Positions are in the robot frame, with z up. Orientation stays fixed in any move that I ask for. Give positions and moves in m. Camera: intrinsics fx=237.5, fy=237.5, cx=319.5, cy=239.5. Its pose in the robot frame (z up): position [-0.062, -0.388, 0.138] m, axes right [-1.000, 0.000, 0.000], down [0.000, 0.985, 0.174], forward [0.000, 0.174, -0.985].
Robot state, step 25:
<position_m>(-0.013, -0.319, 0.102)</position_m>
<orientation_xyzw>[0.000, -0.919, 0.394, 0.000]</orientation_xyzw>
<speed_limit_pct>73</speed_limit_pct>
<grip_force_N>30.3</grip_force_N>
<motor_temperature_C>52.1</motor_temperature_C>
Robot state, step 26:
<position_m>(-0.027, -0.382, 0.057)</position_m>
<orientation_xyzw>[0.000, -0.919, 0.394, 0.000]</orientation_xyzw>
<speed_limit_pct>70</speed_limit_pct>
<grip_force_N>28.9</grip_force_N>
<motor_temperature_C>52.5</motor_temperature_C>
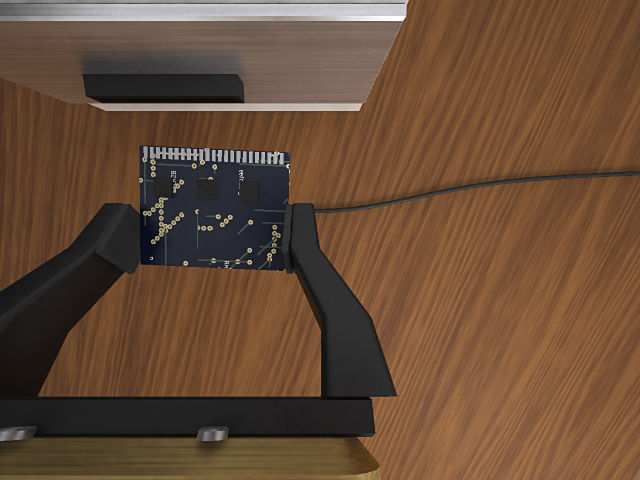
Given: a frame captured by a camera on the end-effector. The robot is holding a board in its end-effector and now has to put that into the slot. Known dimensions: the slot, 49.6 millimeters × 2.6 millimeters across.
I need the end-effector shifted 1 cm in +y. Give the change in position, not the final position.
(0.000, 0.010, 0.000)

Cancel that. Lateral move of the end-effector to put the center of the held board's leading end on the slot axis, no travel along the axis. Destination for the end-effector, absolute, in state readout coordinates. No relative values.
(-0.006, -0.382, 0.044)
